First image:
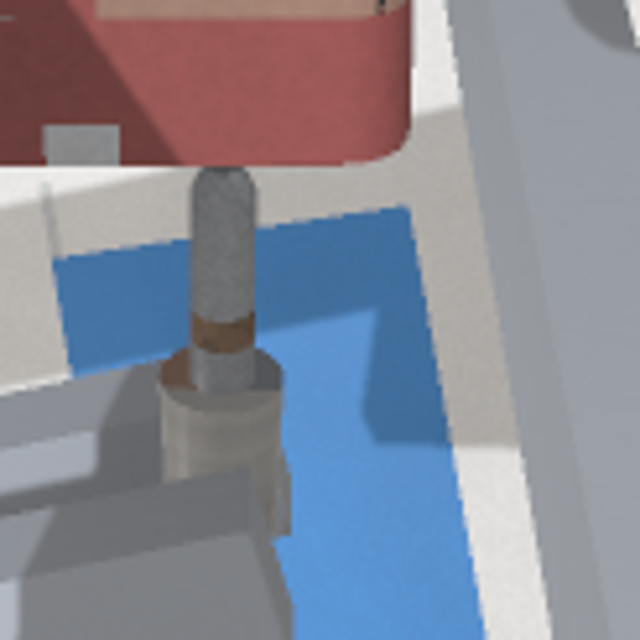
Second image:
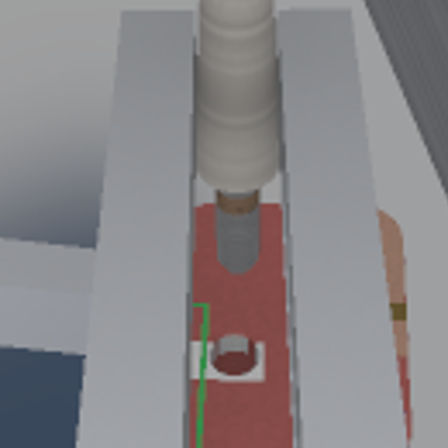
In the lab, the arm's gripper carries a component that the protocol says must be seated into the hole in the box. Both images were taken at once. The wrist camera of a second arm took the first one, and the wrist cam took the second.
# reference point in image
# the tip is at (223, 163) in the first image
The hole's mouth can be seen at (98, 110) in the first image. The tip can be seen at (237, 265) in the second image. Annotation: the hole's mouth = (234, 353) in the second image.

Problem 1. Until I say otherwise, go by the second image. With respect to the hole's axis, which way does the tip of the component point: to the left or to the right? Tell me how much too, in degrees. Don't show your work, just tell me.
0.0°
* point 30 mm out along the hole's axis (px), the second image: (232, 129)
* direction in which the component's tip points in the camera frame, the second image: [-0.01, 0.73, 0.69]
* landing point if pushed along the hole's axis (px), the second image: (238, 289)
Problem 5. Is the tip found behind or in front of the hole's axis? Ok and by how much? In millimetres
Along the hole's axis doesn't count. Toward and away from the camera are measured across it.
7.3 mm behind
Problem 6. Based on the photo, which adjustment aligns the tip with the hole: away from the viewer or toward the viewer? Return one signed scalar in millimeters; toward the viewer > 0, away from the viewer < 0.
7.3
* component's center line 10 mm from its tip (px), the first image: (222, 311)
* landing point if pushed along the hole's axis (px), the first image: (223, 108)
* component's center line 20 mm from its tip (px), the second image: (237, 116)
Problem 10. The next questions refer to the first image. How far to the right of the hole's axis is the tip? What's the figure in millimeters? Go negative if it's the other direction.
7.3
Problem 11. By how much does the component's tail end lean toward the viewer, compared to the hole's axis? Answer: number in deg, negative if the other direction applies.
0.0
